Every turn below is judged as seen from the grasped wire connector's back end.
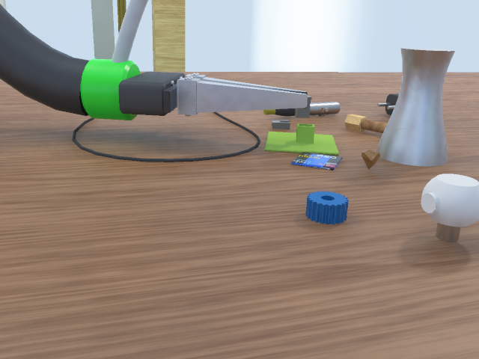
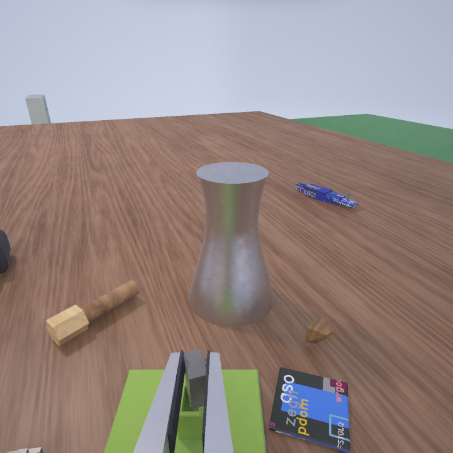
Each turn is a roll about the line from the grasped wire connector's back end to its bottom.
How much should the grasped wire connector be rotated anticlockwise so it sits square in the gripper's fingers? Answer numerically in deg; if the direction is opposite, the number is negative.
-17
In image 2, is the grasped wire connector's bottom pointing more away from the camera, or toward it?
Away
